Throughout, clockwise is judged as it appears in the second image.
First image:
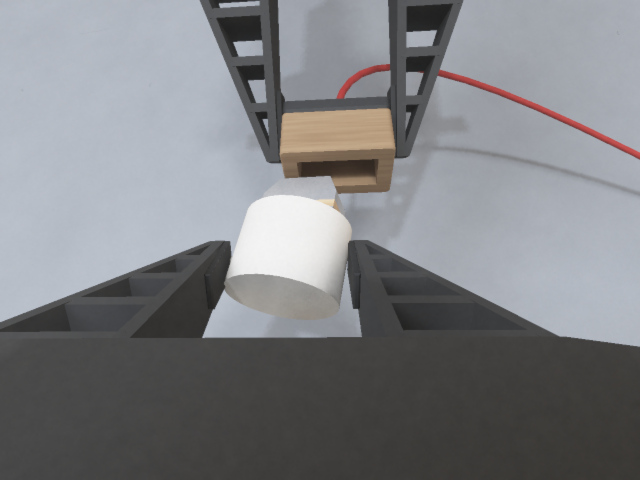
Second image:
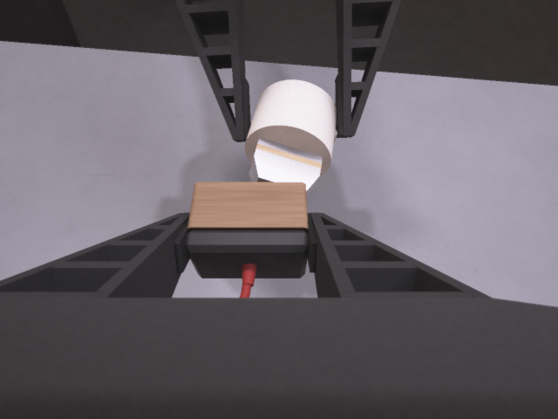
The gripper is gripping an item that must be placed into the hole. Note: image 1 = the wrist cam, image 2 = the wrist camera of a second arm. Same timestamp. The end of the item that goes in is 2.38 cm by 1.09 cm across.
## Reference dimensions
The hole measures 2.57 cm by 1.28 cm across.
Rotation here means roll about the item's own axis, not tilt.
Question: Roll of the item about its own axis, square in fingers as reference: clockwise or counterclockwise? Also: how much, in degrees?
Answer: Clockwise, 17 degrees

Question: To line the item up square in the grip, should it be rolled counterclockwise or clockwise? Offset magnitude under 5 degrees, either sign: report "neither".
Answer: Counterclockwise
